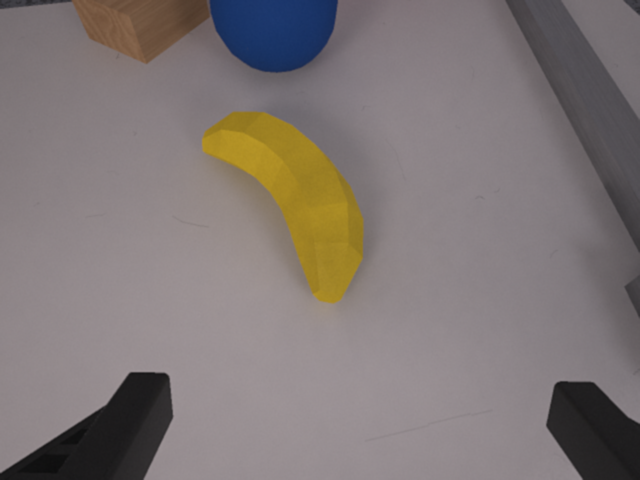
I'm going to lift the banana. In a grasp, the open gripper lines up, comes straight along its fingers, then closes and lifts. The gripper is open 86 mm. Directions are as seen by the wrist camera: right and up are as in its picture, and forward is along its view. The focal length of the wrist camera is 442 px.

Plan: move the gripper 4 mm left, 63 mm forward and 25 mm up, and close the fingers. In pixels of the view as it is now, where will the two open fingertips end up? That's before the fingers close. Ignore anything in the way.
(219, 269) and (451, 274)

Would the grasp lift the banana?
No.

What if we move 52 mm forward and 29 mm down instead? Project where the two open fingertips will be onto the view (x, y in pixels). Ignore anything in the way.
(222, 425) and (470, 431)
